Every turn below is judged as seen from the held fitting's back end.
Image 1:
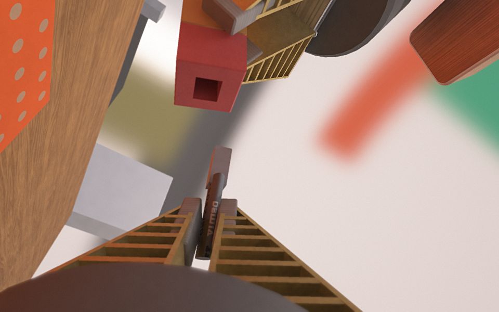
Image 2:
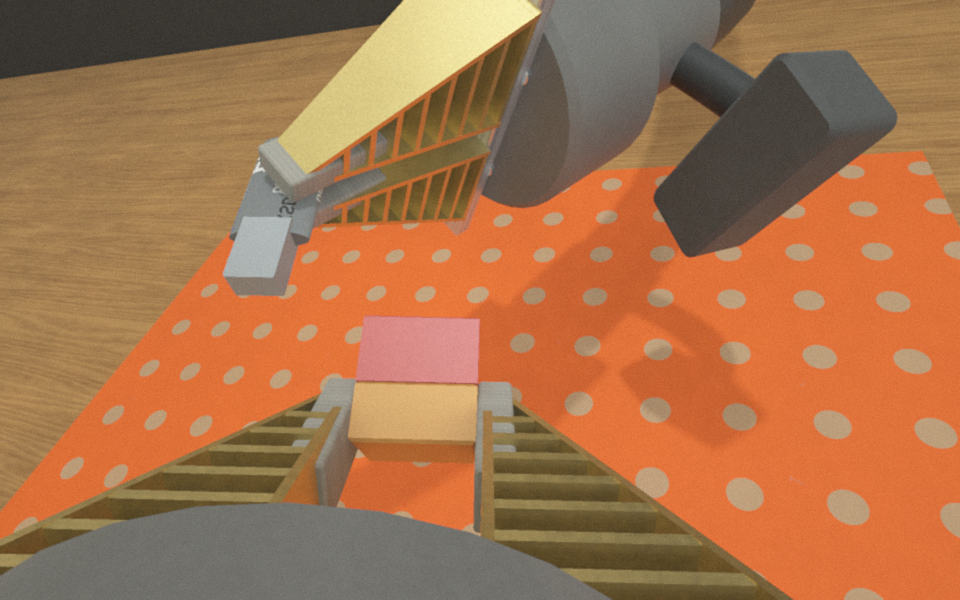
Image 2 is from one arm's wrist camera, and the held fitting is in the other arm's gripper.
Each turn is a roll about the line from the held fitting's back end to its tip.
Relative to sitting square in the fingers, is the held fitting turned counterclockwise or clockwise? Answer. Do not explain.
Clockwise
